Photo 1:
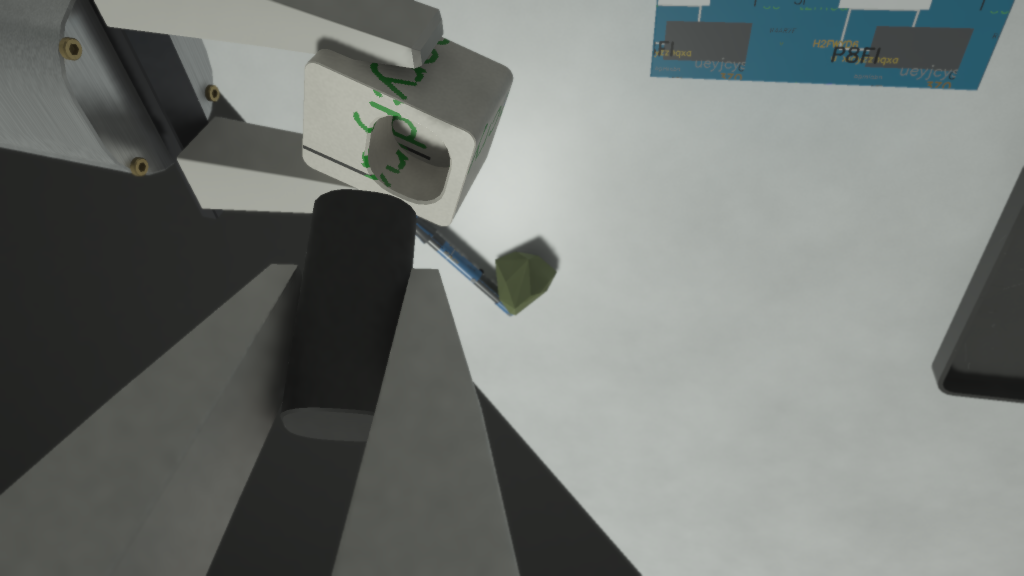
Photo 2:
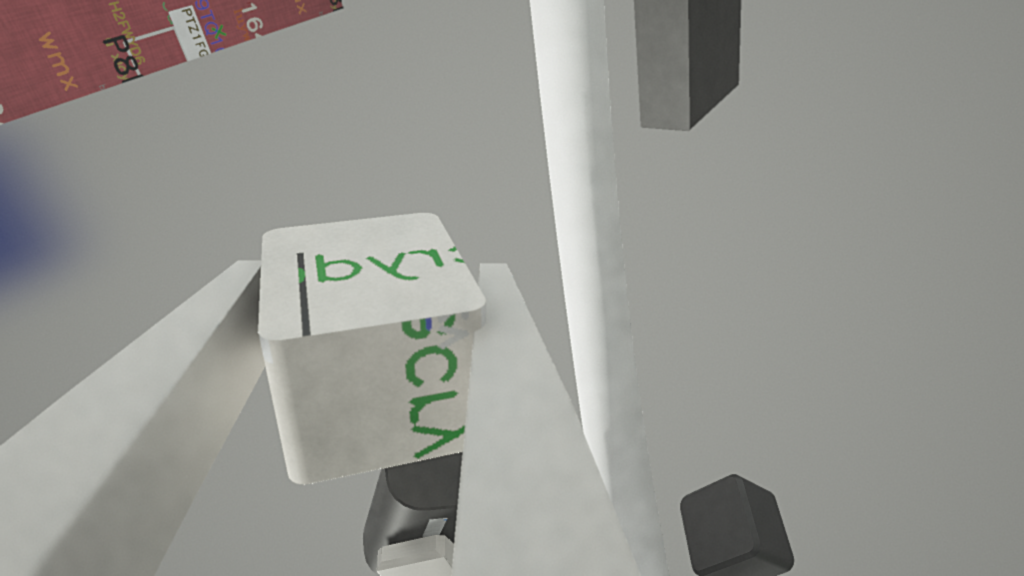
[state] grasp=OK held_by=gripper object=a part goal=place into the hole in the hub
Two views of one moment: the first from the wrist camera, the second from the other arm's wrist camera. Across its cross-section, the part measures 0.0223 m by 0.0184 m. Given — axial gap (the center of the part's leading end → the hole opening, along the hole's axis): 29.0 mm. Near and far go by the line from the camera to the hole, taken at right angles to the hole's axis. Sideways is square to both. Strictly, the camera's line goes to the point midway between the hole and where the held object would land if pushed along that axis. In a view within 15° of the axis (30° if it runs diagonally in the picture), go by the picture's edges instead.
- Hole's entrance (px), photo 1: (406, 162)
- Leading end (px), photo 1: (365, 221)
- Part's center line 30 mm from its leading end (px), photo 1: (347, 376)
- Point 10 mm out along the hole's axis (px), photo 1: (388, 190)
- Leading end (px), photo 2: (436, 467)
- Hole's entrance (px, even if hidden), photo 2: (373, 374)
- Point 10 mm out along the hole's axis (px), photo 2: (378, 416)
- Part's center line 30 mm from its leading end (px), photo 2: (412, 527)
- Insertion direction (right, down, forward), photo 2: [0.00, -0.88, -0.47]
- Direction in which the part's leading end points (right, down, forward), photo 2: [0.28, -0.68, -0.68]
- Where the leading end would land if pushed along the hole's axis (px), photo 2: (429, 357)
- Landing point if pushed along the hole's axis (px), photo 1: (426, 130)
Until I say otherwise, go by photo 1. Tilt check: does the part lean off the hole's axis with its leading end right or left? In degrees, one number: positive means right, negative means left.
-23
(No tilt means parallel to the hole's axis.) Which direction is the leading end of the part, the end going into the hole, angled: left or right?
left
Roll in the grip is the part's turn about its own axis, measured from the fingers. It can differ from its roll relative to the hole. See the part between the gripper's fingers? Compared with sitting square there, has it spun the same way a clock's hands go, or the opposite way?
It has spun the same way as a clock's hands, by 10°.
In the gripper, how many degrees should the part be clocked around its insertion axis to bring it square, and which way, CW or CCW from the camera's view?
10° CCW
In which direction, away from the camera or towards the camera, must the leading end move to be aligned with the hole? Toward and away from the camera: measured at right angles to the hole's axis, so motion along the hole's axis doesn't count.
Away
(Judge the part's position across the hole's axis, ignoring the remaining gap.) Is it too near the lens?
Yes
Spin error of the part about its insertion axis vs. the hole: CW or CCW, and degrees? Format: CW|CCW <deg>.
CCW 2
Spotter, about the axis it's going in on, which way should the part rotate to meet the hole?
Clockwise
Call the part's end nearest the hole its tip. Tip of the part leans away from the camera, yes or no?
No
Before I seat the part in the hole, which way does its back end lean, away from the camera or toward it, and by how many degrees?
Away from the camera, by 5 degrees.
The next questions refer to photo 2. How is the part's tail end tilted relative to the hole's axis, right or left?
Left
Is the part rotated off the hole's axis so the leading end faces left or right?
Right
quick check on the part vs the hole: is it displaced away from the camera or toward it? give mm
away from the camera, 4 mm
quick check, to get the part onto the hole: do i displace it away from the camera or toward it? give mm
toward the camera, 4 mm
